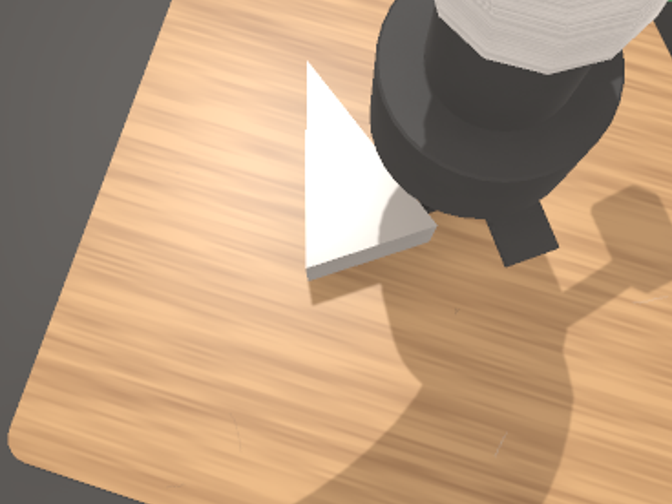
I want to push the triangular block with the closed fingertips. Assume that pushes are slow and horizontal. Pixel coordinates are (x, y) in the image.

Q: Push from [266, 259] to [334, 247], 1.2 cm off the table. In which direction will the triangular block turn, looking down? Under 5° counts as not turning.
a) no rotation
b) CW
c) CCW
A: c
